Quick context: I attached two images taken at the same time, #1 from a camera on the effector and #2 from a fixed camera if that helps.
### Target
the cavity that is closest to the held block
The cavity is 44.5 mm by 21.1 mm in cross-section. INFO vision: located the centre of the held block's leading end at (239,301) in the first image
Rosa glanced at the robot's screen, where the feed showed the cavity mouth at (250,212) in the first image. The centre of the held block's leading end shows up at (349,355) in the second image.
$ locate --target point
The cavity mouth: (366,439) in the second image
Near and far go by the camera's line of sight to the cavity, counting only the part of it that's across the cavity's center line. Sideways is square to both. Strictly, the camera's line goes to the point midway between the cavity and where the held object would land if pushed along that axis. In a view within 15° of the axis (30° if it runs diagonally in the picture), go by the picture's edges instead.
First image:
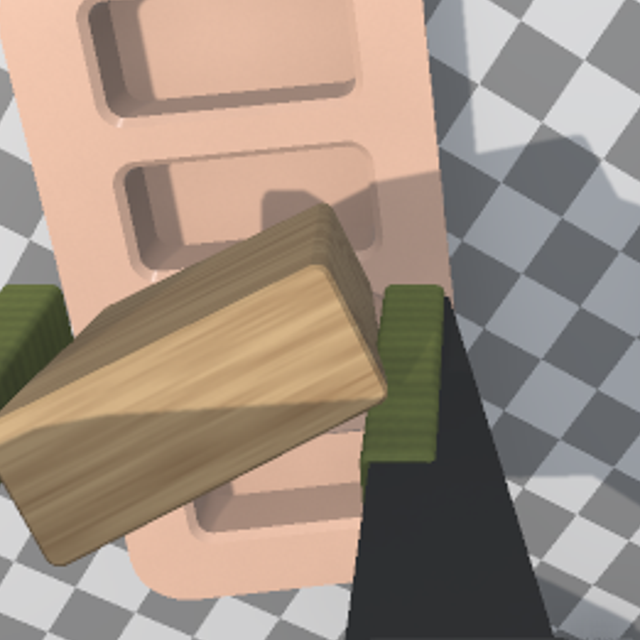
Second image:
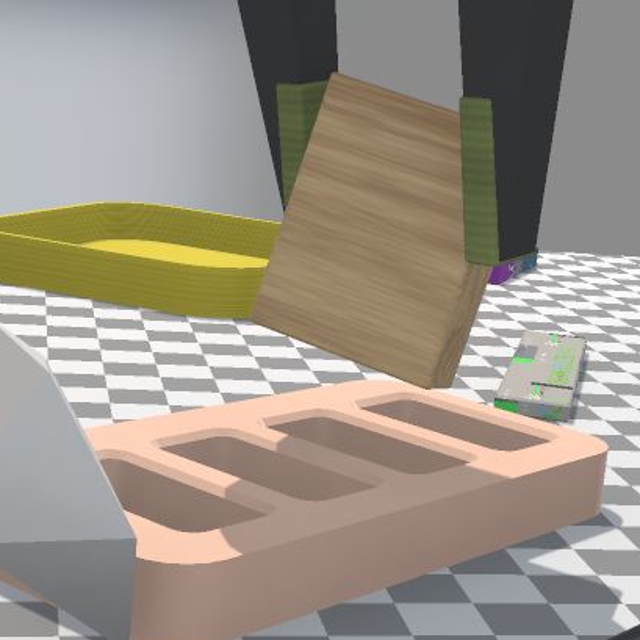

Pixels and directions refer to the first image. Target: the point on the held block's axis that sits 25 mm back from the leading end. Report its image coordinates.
(221,342)

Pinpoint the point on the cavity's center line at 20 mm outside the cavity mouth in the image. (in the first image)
(229,259)

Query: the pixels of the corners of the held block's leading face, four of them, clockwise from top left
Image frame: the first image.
(103,311), (326,203), (370,291), (151,400)

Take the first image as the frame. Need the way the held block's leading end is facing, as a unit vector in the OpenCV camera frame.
[-0.14, -0.07, 0.99]

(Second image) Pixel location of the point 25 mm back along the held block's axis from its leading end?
(389,241)

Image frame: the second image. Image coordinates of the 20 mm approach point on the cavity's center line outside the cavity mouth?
(374,348)

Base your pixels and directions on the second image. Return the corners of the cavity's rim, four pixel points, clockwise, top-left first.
(257,421), (323,409), (478,457), (414,473)

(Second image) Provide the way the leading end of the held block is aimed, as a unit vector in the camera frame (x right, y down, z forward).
[-0.33, 0.94, 0.10]

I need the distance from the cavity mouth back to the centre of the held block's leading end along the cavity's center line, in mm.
19

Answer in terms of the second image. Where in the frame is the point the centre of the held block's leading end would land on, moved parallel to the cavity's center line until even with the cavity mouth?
(341,445)

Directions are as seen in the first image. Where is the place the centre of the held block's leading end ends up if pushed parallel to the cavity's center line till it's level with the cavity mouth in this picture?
(258,252)

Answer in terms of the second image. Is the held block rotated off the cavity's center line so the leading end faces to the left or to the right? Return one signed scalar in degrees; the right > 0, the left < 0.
-13.6

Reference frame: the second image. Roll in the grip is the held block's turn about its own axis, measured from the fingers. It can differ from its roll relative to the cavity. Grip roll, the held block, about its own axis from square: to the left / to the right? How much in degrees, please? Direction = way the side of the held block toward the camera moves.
25.3° right

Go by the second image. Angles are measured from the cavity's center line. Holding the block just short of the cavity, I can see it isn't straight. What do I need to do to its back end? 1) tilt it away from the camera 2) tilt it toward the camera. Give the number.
2

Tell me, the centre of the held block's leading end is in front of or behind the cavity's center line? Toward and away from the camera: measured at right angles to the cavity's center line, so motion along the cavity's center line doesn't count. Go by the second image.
in front

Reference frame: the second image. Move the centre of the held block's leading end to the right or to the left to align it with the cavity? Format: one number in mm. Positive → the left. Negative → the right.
-5

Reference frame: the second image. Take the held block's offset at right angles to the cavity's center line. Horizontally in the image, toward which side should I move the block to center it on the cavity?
The right.

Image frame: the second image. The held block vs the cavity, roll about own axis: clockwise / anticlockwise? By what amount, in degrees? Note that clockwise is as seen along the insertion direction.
19.1° anticlockwise

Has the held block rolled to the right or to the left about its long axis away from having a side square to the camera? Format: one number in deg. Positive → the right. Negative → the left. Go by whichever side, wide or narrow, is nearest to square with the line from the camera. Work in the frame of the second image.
-19.3
